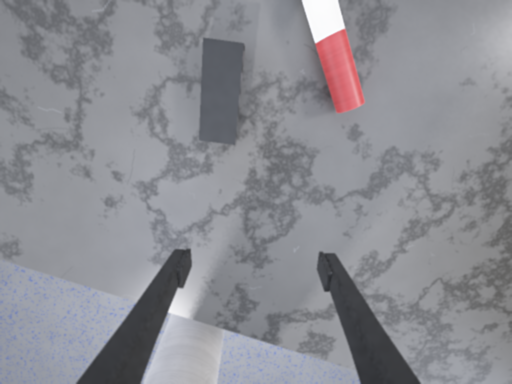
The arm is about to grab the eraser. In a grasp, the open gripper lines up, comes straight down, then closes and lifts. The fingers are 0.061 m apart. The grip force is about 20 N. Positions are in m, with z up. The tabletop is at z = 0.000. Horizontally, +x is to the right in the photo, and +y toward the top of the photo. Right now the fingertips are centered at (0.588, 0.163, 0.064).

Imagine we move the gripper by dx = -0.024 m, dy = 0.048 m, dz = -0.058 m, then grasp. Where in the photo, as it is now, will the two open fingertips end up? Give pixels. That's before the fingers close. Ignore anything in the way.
(170, 138) and (266, 141)

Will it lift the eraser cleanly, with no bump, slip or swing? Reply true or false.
true
